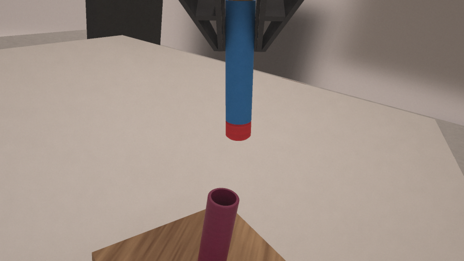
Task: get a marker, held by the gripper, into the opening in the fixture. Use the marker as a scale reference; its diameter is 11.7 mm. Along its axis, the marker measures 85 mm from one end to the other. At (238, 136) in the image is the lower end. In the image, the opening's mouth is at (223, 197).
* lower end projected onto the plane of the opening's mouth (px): (226, 200)
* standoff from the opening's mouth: 37.4 mm
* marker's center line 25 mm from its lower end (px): (239, 84)
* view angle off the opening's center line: 52 degrees
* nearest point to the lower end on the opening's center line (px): (235, 133)
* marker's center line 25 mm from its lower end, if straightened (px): (247, 84)
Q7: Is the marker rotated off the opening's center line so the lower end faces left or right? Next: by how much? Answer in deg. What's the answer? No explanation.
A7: 9 degrees right
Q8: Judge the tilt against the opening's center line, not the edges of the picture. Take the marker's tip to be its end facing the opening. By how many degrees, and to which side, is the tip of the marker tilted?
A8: 9° to the right
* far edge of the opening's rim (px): (225, 189)
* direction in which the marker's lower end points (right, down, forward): [-0.01, 0.90, 0.43]
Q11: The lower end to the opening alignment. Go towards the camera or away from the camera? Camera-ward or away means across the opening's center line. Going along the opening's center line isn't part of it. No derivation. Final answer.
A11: away
